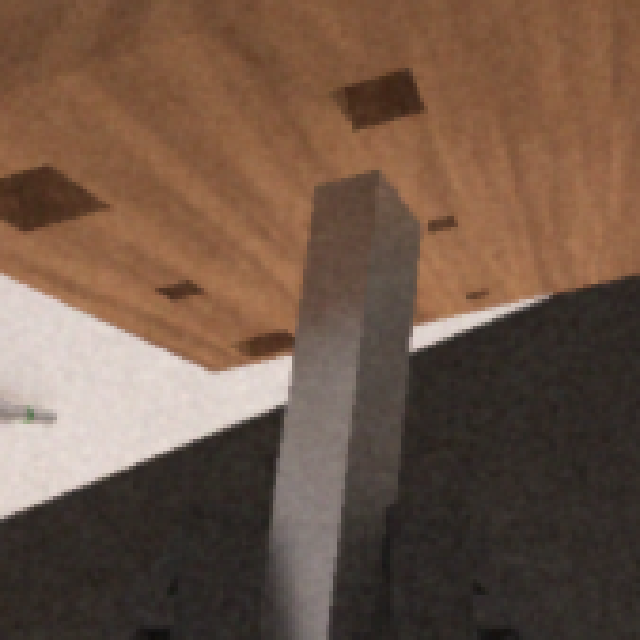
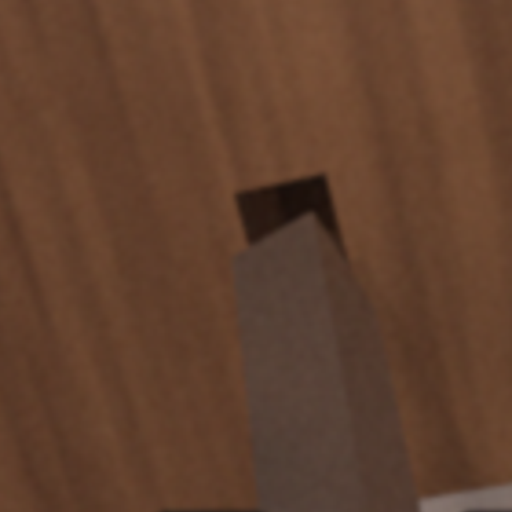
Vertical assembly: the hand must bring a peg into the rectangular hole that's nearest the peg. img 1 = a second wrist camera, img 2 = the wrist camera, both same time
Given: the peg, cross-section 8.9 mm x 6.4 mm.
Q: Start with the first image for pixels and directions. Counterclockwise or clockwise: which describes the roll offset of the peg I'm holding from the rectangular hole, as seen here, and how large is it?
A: Counterclockwise, 14.4°.
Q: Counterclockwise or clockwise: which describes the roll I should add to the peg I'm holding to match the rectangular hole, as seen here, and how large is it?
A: Clockwise, 14.4°.
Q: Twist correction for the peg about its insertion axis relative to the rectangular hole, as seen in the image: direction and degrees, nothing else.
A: clockwise 14.4°
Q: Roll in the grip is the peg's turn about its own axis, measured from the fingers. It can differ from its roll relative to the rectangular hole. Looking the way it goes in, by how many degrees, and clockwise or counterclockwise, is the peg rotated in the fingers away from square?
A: It's rotated 29.1° counterclockwise away from square.
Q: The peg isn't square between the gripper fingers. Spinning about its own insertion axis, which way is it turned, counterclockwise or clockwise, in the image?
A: counterclockwise
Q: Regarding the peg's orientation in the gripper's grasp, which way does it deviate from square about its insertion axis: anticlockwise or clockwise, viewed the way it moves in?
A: Anticlockwise
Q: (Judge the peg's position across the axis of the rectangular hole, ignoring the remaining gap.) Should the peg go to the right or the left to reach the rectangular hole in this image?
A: The right
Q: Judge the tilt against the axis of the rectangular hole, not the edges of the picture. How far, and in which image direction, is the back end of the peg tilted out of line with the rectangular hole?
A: 14.1° to the left
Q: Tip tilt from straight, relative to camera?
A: 17.0° away from the camera.
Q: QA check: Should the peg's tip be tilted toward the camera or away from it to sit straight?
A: The tip should be tilted 17.0° toward the camera.
